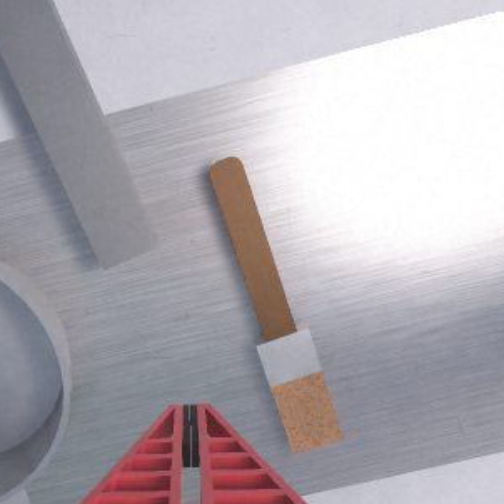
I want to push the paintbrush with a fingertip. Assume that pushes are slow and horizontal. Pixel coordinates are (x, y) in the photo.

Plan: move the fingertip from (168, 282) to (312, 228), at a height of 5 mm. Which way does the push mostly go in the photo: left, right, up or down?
right

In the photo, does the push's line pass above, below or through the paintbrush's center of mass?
Above it

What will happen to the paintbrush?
It slides, and turns clockwise by about 30° (seen from above).
